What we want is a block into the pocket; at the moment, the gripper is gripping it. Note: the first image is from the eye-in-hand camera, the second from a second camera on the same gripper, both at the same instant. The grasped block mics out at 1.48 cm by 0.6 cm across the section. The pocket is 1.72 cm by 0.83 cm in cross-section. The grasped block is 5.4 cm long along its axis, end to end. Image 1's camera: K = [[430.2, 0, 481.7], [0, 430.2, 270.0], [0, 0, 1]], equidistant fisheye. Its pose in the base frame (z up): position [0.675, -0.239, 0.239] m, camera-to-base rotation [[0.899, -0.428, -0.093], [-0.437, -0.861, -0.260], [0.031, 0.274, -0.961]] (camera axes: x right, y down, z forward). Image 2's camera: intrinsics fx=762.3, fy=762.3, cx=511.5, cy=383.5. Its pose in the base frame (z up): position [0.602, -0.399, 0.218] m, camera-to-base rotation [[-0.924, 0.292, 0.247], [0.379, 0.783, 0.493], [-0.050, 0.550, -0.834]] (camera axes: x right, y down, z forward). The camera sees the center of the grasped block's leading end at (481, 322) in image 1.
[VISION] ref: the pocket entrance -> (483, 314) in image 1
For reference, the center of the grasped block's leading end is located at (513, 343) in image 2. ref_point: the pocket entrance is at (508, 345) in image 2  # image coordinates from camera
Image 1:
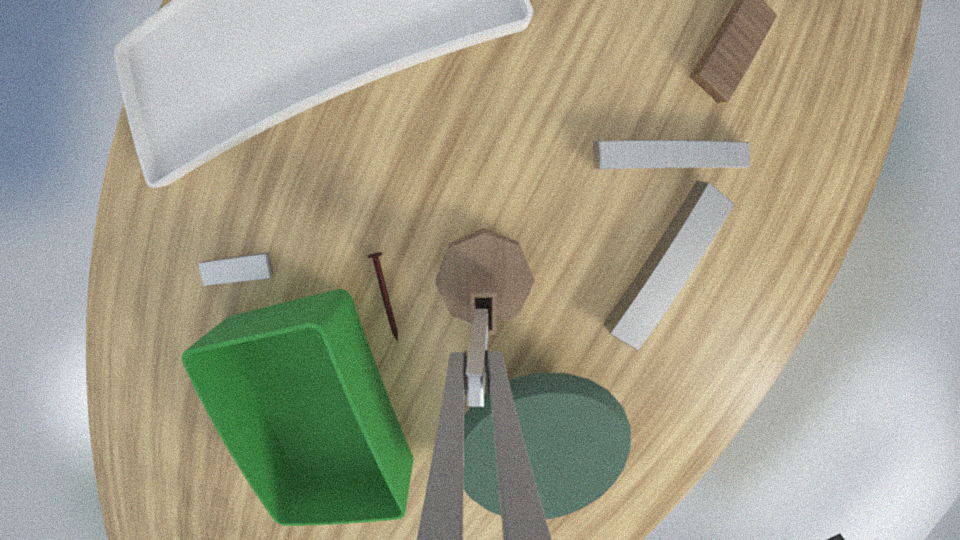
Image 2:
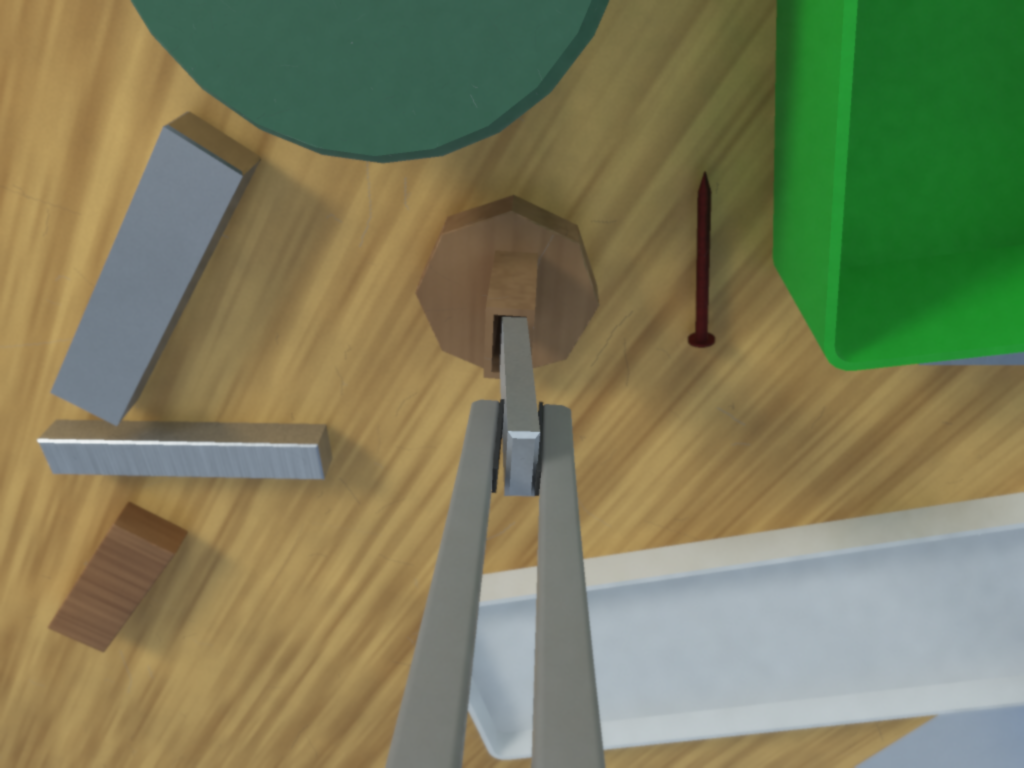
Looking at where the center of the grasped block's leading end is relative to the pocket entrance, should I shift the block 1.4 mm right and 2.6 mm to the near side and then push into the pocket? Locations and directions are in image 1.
No. Tilt the block's back end 4.6 deg right and 4.6 deg to the near side, pivoting on its tip. Then make that move, and guide it straight in.
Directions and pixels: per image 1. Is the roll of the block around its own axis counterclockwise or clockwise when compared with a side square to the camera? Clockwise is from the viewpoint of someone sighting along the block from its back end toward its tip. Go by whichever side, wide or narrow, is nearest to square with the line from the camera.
Counterclockwise
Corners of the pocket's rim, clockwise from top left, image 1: (474, 297), (492, 297), (492, 330), (475, 331)
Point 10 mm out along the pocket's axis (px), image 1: (484, 322)
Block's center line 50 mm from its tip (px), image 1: (475, 385)
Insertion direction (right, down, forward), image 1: [-0.03, -0.27, 0.96]
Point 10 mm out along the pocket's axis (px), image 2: (506, 365)
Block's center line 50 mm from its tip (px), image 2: (521, 455)
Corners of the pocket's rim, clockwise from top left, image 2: (493, 314), (526, 316), (522, 374), (491, 372)
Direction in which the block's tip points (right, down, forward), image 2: [-0.03, -0.48, 0.88]
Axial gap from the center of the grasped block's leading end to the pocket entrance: 3.4 mm
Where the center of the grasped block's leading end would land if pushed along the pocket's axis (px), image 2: (513, 336)
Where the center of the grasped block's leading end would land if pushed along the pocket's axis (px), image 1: (481, 319)
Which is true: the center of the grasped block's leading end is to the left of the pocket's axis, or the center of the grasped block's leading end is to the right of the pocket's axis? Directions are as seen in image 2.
Right
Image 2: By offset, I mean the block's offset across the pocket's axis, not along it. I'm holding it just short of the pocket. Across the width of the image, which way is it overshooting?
To the right.
